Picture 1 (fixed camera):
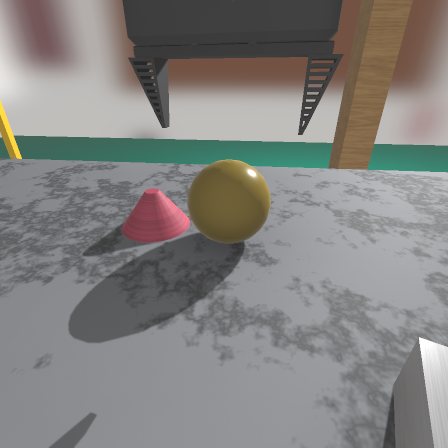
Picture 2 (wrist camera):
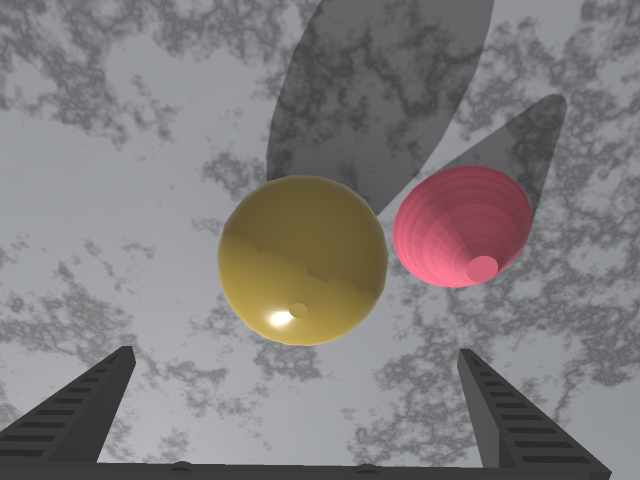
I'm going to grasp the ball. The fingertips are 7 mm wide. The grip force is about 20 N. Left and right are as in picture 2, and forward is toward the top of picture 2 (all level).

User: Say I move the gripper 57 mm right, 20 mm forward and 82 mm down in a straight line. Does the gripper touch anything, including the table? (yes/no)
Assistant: yes
